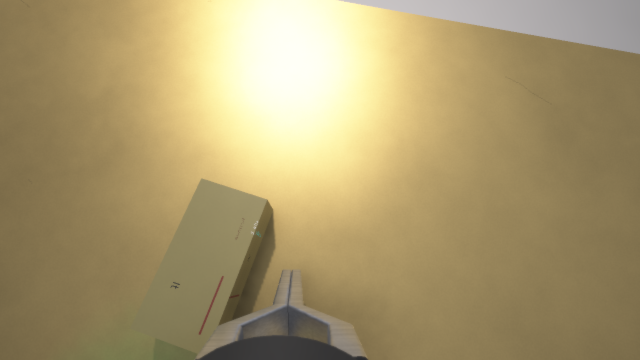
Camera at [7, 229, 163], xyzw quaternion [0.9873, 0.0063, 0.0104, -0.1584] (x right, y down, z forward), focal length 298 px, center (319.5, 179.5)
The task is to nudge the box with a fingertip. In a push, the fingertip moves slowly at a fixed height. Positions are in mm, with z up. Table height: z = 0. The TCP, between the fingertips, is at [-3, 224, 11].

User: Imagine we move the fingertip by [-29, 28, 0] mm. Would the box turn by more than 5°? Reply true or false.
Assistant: true
